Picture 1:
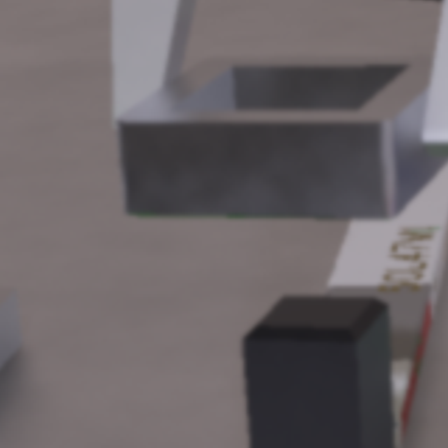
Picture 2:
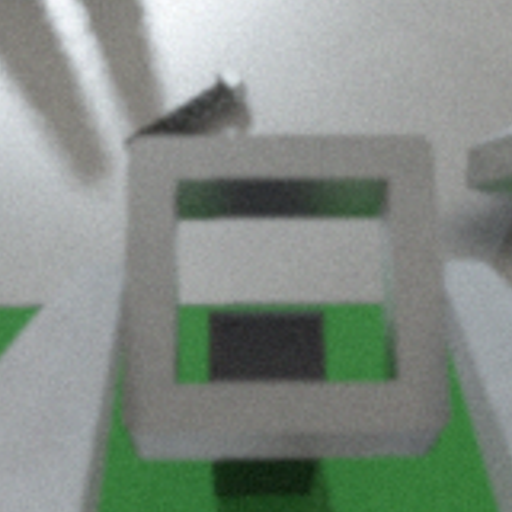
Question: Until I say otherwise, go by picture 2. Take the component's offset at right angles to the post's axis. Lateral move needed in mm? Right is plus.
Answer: -1.2 mm
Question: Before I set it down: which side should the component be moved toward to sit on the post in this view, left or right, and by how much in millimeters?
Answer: Left, 1.2 millimeters
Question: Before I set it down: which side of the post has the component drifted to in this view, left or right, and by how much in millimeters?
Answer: Right, 1.2 millimeters
